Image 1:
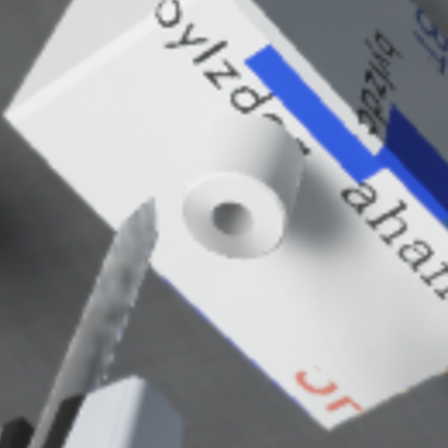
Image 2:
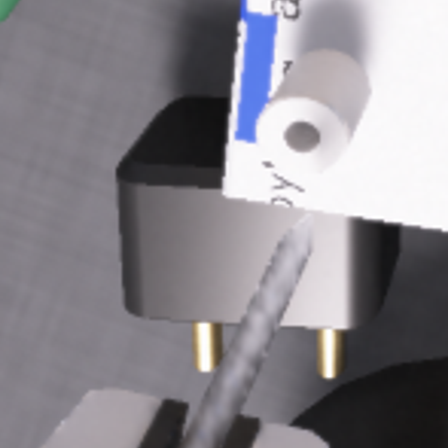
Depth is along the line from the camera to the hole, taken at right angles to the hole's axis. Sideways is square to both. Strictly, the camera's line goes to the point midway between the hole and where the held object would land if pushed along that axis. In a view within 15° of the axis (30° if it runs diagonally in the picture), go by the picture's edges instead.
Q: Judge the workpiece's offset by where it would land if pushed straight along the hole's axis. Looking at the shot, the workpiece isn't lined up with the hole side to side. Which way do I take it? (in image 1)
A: Right
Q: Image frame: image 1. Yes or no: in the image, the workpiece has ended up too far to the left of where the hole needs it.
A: Yes
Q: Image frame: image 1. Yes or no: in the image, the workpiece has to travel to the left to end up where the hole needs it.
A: No
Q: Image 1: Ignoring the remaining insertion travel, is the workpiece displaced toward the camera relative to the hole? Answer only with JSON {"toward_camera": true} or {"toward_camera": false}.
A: {"toward_camera": true}
